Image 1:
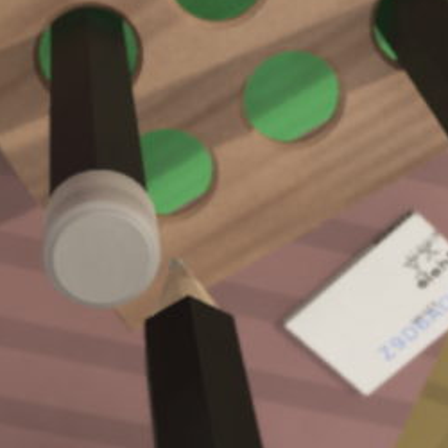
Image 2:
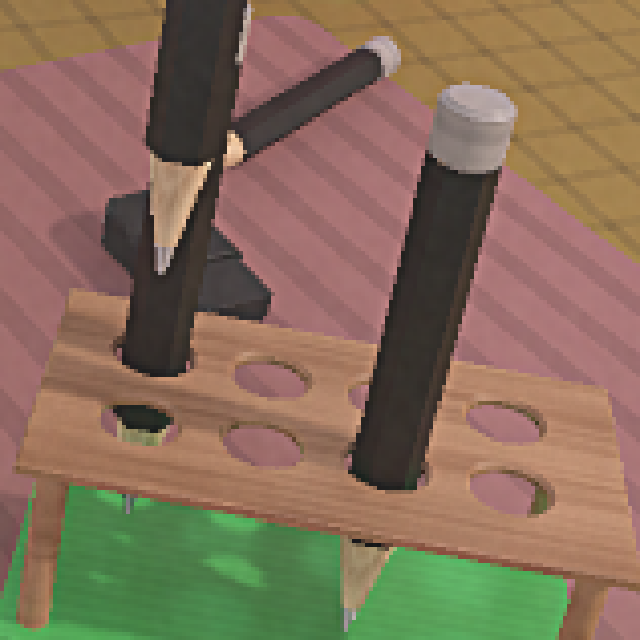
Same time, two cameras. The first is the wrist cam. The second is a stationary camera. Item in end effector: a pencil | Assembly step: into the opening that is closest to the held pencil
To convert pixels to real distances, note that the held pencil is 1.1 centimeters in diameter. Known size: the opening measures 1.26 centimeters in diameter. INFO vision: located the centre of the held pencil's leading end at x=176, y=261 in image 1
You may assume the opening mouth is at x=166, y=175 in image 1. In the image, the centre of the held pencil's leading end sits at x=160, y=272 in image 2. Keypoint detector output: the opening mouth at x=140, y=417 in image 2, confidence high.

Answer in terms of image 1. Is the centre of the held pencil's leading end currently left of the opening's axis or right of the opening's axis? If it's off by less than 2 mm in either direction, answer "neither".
neither
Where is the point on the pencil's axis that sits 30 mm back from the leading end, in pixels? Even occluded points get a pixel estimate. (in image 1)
x=196, y=385
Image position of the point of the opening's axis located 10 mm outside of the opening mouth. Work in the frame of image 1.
x=171, y=204
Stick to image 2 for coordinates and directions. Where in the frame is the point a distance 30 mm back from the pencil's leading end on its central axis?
x=191, y=88
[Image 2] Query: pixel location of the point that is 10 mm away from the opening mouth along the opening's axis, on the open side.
x=149, y=363
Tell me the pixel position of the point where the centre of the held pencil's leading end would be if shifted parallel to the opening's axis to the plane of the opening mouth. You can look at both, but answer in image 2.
x=135, y=417
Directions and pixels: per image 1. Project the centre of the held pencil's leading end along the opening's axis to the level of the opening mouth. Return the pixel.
x=162, y=179
